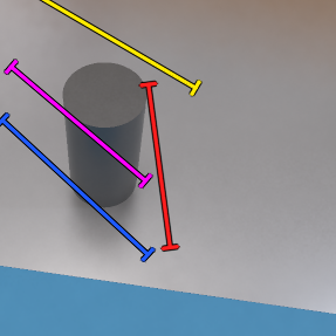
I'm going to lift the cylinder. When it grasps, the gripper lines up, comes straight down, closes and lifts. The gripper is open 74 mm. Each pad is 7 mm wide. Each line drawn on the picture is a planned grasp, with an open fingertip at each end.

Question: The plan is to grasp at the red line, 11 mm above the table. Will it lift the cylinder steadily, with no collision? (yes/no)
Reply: no
